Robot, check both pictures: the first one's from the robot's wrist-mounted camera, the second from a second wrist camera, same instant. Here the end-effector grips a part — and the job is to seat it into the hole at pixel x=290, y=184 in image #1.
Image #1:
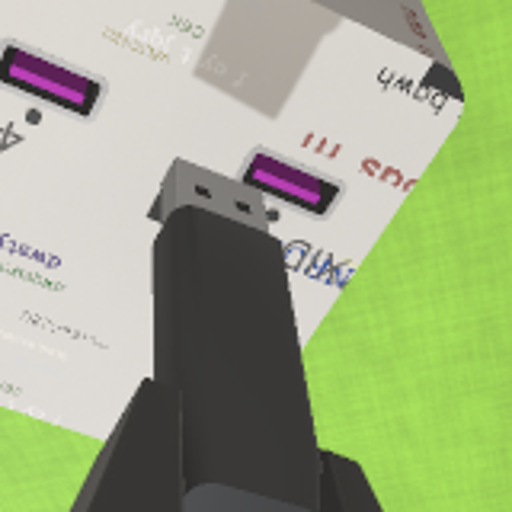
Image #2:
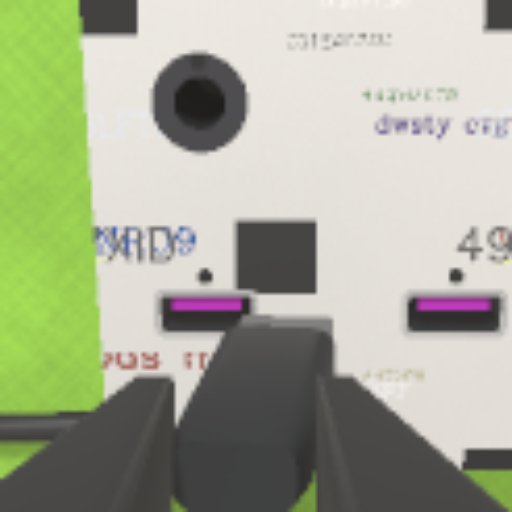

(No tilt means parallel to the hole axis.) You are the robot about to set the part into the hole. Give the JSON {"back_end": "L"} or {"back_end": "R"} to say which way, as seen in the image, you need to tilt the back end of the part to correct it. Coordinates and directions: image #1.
{"back_end": "L"}
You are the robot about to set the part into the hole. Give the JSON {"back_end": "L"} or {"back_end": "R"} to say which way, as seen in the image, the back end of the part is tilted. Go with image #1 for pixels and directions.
{"back_end": "R"}
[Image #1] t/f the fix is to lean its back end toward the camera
true
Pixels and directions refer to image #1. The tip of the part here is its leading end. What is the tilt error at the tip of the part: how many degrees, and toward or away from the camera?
4° toward the camera
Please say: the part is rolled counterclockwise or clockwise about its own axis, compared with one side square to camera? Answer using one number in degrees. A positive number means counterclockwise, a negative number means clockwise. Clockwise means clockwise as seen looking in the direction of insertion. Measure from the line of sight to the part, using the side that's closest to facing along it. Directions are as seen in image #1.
-31
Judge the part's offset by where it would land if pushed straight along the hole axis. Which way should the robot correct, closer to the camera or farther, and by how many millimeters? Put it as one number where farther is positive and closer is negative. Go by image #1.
+5.7 mm
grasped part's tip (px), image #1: (211,186)
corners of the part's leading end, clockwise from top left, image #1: (175,155), (263,189), (246,216), (159,183)
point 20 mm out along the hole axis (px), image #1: (302,271)
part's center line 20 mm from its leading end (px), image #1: (221,291)
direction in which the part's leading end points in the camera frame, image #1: [-0.06, -0.61, 0.79]
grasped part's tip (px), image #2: (287,332)
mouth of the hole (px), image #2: (206,313)
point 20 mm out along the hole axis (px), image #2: (192,362)
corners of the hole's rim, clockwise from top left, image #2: (160,295), (251,295), (251,331), (162,331)
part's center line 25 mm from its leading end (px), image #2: (265,393)
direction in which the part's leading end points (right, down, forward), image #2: [0.12, -0.36, 0.93]
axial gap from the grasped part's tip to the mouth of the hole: 8.8 mm
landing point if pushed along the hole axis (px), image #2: (289,312)
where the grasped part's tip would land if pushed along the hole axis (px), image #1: (211,152)
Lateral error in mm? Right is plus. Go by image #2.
11.3 mm
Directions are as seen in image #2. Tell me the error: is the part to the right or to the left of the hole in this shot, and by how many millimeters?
To the right, 11.3 millimeters
